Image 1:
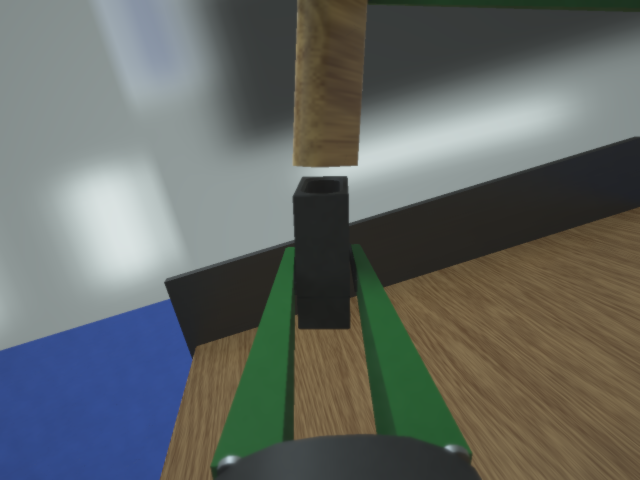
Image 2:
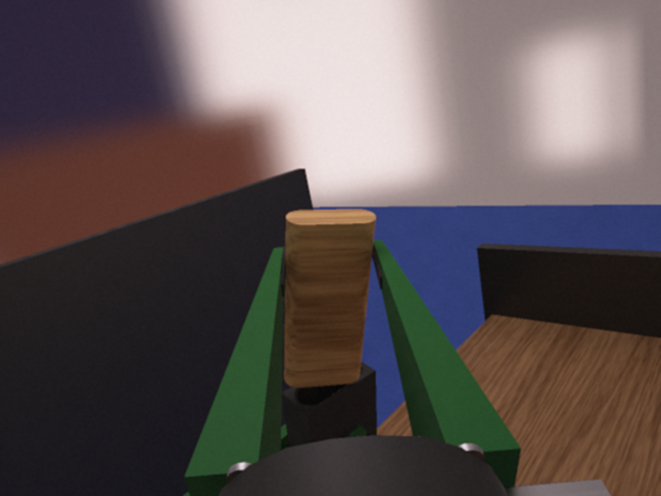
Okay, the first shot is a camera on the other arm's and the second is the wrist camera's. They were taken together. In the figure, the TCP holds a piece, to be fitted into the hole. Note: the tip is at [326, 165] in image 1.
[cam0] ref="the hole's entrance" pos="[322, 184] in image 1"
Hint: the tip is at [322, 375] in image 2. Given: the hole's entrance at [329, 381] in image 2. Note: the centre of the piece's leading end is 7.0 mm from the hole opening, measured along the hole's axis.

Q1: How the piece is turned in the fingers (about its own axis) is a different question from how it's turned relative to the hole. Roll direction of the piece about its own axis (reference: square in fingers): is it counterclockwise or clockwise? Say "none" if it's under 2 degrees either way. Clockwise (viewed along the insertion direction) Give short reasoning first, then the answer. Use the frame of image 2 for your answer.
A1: Across its tip, its midline runs from [284, 378] to [358, 372]
Square in the fingers, that would run from [284, 375] to [359, 375]
So it's rolled about 7° counterclockwise
Answer: counterclockwise
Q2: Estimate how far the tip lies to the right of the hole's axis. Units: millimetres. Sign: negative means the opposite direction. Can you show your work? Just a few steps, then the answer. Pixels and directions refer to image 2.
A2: Tip at [322, 375], hole at [329, 381]
Gap along the axis ≈ 7.0 mm
Pushed straight in, it lands at [323, 388]
Its miss has a component of 6.6 px left
Scale that way ≈ 2.45 px/mm
Offset = 6.6 / 2.45 = 2.7 mm
Answer: -2.7
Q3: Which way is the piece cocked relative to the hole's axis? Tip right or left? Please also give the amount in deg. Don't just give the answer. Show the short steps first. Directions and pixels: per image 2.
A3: Tip at [322, 375]
50 mm back along its center line: [328, 267]
If it were straight, that would be at [313, 267]
The difference has a component of 15.4 px right
At about 2.84 px/mm, that's 15.4 / 2.84 = 5.4 mm
Its back end leans asin(5.4 / 50) = 6° that way, so its tip points left
Answer: 6 degrees left
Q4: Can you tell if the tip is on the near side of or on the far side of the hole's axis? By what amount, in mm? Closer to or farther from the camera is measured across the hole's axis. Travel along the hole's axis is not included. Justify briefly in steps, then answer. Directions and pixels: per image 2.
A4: Image 2: tip at [322, 375], hole at [329, 381]
Image 1: tip at [326, 165], hole at [322, 184]
Let g be the gap along the axis, d the offset away from image 2's camera, and s the offset to the right in image 2
s ≈ -2.7 mm
In image 2 it looks 2.3 mm out along the axis: 0.73 g + 0.68 d + 0.01 s = 2.3
In image 1 it looks 6.1 mm out along the axis: 0.99 g + 0.11 d + 0.13 s = 6.1
Solving: g = 7.0 mm, d = -4.1 mm
Answer: 4.1 mm to the near side
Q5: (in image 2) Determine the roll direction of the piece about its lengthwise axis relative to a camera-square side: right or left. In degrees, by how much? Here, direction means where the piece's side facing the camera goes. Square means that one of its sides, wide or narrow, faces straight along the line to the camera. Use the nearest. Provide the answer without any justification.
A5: 11 degrees right
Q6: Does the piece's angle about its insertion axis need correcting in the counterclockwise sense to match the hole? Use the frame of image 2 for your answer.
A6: Yes.
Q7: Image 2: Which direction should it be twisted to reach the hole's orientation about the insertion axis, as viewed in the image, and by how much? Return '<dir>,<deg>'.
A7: counterclockwise,31
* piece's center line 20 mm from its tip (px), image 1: [329, 102]
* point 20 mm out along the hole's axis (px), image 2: [326, 342]
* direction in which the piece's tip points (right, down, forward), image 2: [-0.05, 0.88, 0.47]
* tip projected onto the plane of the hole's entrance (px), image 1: [327, 186]
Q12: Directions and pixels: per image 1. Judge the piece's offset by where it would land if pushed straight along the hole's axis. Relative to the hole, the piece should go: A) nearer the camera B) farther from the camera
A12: B
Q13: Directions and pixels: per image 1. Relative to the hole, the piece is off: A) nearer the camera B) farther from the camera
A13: A
